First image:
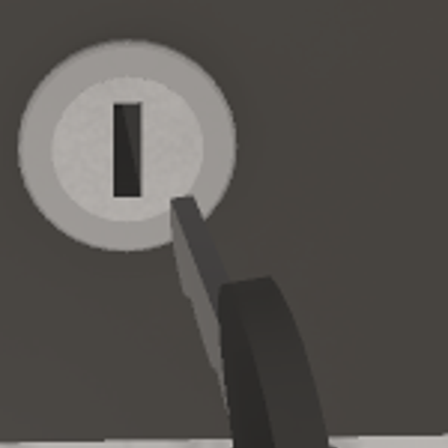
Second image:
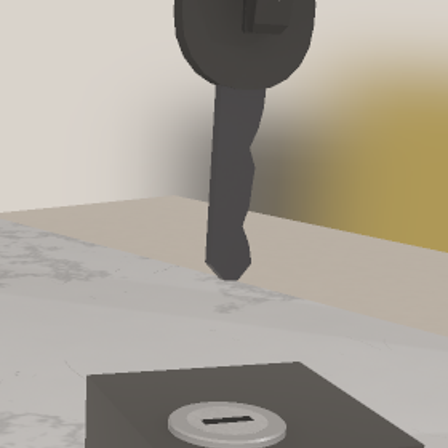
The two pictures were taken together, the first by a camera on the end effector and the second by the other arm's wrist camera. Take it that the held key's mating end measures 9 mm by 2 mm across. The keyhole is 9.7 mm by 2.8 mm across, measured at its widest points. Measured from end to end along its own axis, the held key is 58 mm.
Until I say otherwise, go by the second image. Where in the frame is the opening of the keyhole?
(227, 420)

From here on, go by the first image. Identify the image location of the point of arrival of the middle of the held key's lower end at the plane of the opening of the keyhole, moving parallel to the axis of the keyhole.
(160, 148)

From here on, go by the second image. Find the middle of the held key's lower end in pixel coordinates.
(228, 279)

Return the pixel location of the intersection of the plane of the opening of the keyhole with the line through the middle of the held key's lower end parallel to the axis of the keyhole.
(220, 414)

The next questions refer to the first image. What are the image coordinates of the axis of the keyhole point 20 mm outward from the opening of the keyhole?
(141, 214)

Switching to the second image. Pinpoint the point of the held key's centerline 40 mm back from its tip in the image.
(244, 43)

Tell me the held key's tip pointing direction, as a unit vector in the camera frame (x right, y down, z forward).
[-0.06, 0.96, 0.28]

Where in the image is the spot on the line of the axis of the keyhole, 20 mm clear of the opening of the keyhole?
(234, 314)

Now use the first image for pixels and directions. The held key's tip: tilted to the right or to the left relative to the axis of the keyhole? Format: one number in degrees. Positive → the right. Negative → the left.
-2

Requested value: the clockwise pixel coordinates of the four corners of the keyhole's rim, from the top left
(113, 102), (141, 102), (141, 196), (114, 197)

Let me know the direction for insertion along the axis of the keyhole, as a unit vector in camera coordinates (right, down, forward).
[0.01, -0.27, 0.96]

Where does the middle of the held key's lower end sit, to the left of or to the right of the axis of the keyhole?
right

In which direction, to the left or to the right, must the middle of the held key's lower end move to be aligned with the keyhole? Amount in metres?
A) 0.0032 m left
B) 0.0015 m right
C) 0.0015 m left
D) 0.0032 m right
A

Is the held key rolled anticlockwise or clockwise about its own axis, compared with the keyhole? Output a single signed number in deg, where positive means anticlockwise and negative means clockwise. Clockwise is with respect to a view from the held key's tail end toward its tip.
8

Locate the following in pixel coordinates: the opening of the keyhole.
(127, 149)

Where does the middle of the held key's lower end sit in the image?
(183, 233)

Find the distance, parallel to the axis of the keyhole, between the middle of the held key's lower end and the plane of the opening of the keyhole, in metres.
0.0255 m

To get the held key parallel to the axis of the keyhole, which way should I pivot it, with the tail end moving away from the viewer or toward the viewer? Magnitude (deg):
toward, 2°

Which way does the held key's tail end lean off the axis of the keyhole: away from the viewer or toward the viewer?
away

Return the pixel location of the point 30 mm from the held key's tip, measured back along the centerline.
(242, 384)

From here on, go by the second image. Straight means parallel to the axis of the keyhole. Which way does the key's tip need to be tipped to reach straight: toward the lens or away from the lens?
Away from the lens, by 3°.

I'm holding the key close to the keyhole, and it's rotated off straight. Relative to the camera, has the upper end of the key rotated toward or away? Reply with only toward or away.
away
